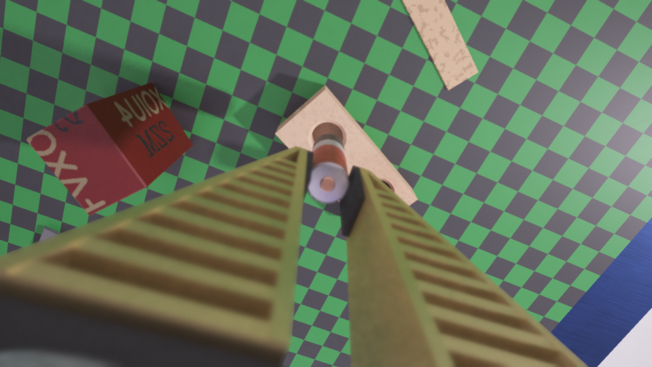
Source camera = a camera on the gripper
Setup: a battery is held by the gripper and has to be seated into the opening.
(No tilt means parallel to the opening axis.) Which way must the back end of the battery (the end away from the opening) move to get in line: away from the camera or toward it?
Away from the camera
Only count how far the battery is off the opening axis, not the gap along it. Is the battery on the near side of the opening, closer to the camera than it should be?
Yes
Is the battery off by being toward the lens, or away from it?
Toward the lens, 0.9 mm.
